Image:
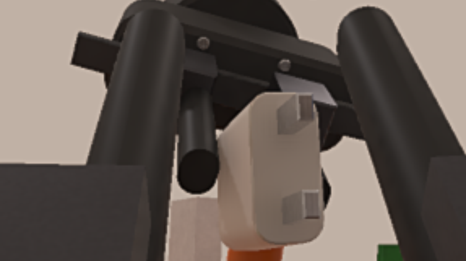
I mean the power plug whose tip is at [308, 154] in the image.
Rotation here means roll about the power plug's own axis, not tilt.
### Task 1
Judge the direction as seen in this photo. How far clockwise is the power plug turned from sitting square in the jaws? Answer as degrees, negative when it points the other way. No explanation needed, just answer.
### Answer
-14
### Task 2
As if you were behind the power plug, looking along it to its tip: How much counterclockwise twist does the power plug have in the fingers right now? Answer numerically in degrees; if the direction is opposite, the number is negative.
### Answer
-14
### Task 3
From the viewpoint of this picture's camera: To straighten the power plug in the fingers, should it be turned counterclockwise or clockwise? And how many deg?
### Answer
Clockwise, 14°
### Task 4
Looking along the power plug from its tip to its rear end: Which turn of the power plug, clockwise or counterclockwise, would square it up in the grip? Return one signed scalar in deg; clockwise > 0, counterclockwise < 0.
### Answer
14
